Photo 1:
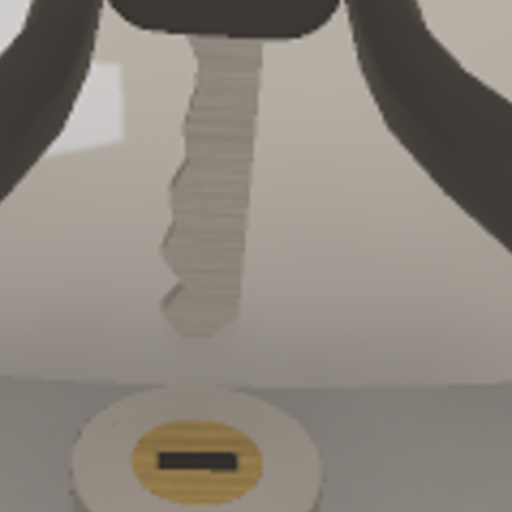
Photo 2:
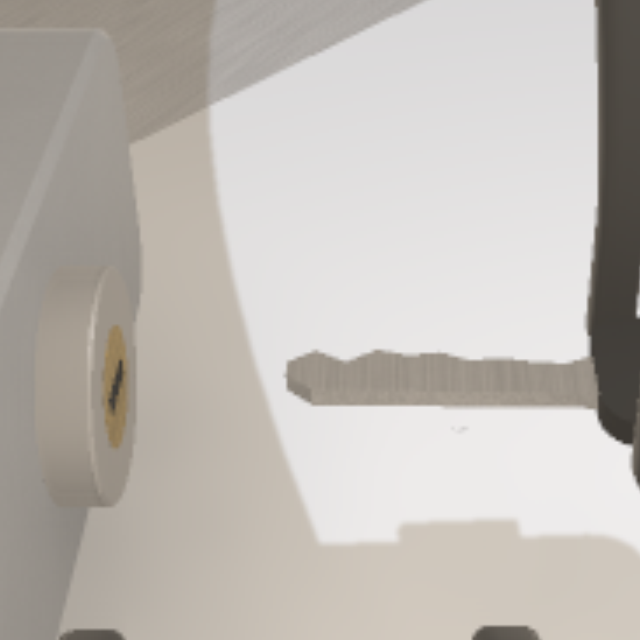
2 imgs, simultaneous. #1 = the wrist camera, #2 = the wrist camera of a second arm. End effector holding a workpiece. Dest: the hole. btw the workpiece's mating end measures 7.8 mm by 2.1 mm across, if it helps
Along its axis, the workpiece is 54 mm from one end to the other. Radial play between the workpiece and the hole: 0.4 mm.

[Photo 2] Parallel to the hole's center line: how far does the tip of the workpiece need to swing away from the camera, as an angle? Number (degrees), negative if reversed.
-1
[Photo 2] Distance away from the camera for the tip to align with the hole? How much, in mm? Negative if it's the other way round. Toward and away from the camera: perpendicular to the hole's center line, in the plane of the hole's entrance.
0
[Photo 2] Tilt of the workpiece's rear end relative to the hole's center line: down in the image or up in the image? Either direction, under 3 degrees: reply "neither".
neither
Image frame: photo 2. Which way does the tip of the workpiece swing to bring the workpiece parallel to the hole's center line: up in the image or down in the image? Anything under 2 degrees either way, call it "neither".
neither
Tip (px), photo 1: (195, 332)
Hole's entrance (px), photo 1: (197, 461)
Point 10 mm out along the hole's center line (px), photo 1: (201, 393)
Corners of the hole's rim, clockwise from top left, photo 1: (156, 451), (237, 453), (238, 471), (156, 469)
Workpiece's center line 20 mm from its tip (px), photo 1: (208, 163)
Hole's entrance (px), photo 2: (116, 386)
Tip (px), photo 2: (286, 375)
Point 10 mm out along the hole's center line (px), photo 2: (206, 386)
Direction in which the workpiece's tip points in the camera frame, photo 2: [-1.00, -0.01, 0.05]
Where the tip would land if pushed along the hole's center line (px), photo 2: (116, 375)
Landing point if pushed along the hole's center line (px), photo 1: (188, 466)
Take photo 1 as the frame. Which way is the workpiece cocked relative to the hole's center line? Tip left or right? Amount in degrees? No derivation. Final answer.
1 degree left
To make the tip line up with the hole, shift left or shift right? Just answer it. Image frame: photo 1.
Right
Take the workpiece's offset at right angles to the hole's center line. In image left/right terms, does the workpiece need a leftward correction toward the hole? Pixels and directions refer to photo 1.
No
